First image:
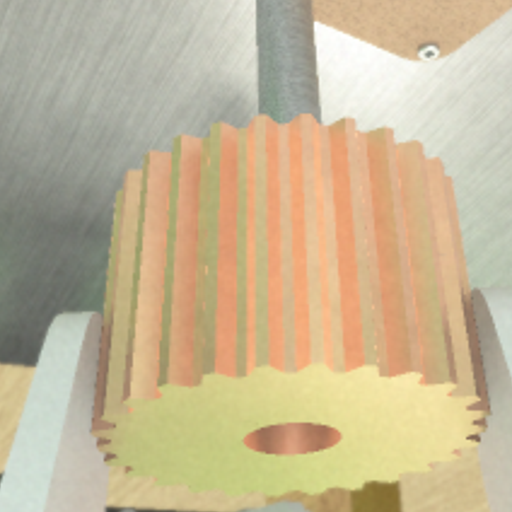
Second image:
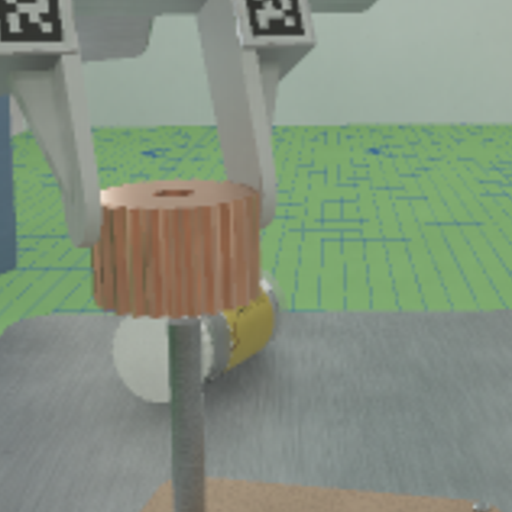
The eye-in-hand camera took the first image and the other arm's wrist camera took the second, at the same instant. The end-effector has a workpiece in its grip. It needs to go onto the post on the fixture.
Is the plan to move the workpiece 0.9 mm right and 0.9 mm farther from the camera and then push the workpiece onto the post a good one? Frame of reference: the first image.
Yes. It's already straight, so go ahead.
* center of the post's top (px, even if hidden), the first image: [292, 162]
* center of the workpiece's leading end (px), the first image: [285, 206]
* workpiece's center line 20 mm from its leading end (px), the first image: [292, 423]
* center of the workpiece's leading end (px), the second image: [178, 295]
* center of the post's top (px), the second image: [184, 321]
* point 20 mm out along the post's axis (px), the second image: [181, 225]
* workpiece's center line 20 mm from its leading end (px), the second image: [174, 199]
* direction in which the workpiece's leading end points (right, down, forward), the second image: [0.03, 0.98, 0.18]
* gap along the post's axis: 5.4 mm
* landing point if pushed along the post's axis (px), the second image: [178, 320]
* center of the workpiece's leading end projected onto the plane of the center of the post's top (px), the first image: [283, 158]
